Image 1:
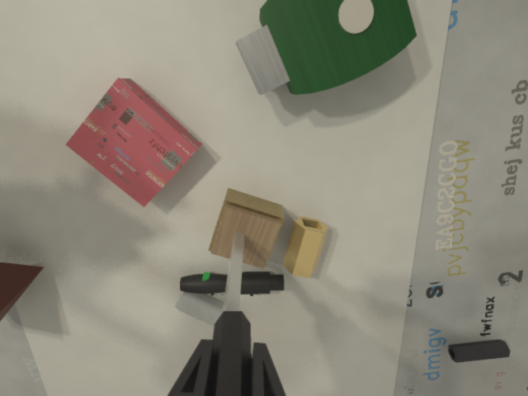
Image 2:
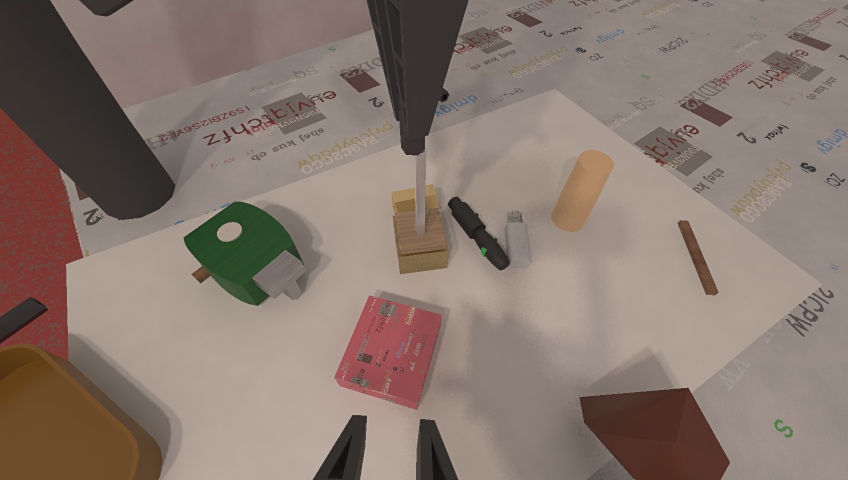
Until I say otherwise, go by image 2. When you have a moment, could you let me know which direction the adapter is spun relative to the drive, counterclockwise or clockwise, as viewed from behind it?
Clockwise
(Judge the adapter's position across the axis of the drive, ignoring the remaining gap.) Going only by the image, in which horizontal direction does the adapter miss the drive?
Leftward
